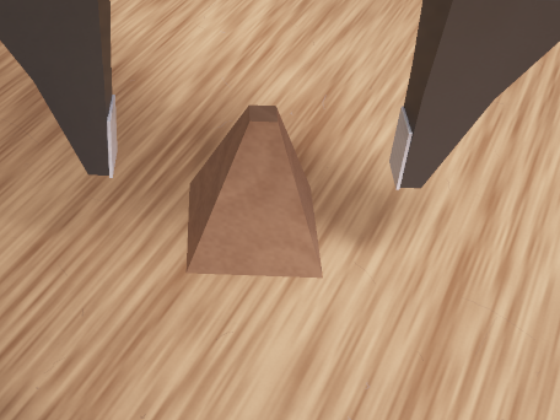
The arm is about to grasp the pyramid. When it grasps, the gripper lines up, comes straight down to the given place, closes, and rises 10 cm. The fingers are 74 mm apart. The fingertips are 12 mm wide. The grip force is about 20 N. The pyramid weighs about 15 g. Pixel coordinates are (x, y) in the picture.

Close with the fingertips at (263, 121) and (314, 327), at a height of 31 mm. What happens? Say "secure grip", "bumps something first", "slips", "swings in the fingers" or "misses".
secure grip
